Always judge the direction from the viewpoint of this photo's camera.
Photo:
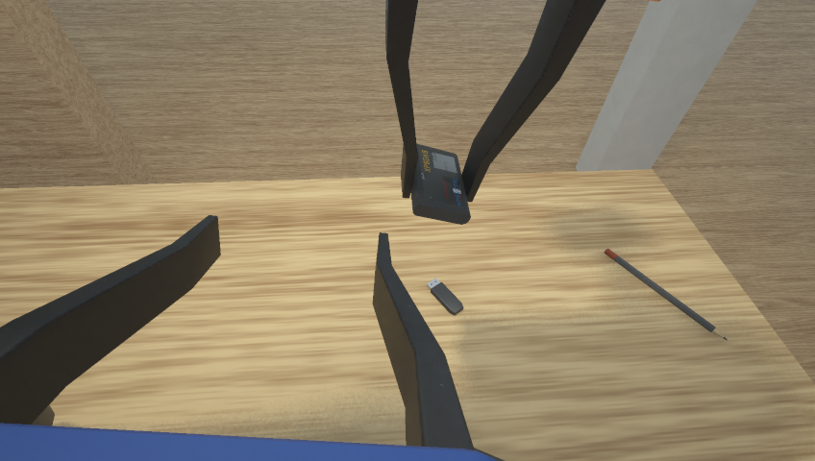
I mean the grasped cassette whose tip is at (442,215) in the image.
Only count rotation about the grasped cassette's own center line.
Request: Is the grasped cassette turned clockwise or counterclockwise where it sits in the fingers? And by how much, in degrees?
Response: Clockwise, 12 degrees
